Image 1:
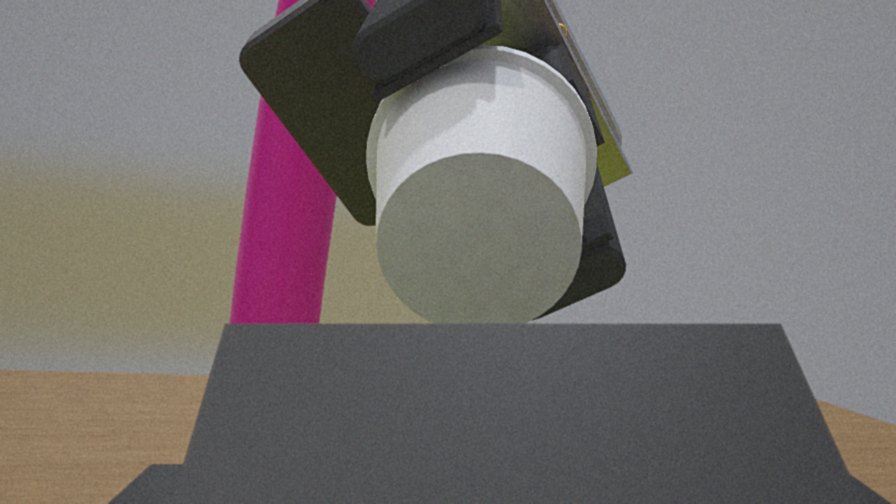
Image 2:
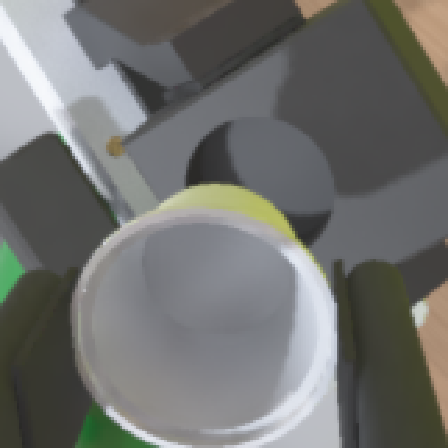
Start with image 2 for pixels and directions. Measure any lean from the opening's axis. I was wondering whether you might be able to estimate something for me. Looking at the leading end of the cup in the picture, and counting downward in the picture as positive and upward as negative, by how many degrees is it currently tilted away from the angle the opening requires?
+3°
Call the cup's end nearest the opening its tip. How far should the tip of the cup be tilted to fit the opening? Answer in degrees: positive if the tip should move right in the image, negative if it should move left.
+10°
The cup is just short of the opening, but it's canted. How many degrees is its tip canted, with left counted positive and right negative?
+10°
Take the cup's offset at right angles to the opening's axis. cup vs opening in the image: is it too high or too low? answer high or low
low
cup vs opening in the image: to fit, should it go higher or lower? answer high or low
high
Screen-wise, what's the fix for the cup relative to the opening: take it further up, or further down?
Take it further up on the screen.
